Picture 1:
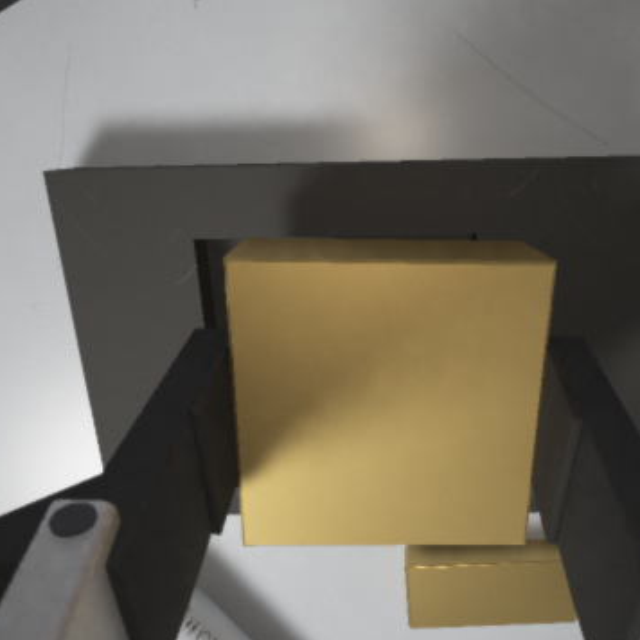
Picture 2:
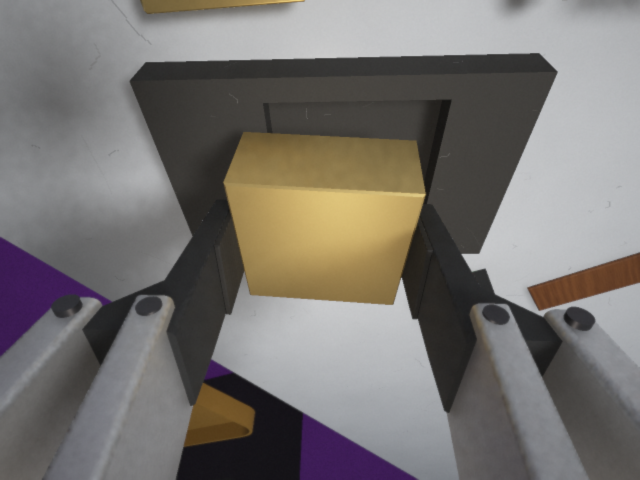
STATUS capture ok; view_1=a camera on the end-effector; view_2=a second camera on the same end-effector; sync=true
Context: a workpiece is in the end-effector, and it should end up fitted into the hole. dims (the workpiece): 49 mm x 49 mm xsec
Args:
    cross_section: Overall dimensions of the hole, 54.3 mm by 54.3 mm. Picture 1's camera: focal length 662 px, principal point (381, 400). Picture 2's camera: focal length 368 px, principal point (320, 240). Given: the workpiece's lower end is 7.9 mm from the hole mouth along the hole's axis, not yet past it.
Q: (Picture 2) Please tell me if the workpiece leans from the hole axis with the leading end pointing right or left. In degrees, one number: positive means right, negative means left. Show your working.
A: Leading end at (327, 199)
20 mm back along its center line: (322, 244)
If it were straight, that would be at (326, 243)
The difference has a component of 4.0 px left
At about 3.37 px/mm, that's 4.0 / 3.37 = 1.2 mm
Its rear end leans asin(1.2 / 20) = 3° that way, so its leading end points right
Final answer: 3
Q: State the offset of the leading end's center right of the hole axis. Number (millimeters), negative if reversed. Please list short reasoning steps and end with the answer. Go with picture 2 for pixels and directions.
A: Leading end at (327, 199), hole at (353, 177)
Gap along the axis ≈ 7.9 mm
Pushed straight in, it lands at (327, 185)
Its miss has a component of 26.0 px left
Scale that way ≈ 2.91 px/mm
Offset = 26.0 / 2.91 = 8.9 mm
Final answer: -8.9
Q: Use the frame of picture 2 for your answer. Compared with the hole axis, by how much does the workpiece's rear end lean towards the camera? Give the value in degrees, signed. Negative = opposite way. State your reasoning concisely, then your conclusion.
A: Leading end at (327, 199)
20 mm back along its center line: (322, 244)
If it were straight, that would be at (326, 243)
The difference has a component of 0.8 px away from the camera
At about 2.29 px/mm, that's 0.8 / 2.29 = 0.3 mm
Its rear end leans asin(0.3 / 20) = 1° that way, so its leading end points towards the camera
Final answer: -1
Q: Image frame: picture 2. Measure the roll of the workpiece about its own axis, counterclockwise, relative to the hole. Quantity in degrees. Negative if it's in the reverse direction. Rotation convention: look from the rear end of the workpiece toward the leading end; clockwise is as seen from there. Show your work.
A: Across its leading end, its midline runs from (256, 195) to (399, 204)
Matched to the hole, that would run from (256, 197) to (399, 201)
So it's rolled about 2° clockwise
Final answer: -2
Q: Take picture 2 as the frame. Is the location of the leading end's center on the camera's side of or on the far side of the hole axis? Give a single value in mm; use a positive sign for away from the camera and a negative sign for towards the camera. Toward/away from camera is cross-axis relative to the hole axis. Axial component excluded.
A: 2.8
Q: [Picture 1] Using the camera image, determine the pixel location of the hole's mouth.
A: (340, 370)
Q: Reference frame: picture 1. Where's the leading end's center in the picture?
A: (382, 368)
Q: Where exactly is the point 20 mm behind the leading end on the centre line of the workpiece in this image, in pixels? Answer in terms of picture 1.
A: (387, 406)
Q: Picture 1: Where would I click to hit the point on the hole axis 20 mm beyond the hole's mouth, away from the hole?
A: (332, 408)
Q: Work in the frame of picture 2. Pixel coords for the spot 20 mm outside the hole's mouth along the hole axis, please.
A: (355, 217)
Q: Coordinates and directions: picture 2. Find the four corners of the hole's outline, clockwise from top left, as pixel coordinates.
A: (262, 103), (451, 99), (420, 232), (282, 233)
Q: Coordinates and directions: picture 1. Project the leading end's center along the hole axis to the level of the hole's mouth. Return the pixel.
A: (383, 355)
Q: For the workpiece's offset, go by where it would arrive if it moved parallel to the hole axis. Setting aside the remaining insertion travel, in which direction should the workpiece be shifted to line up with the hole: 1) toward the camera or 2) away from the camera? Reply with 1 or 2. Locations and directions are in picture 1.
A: 2
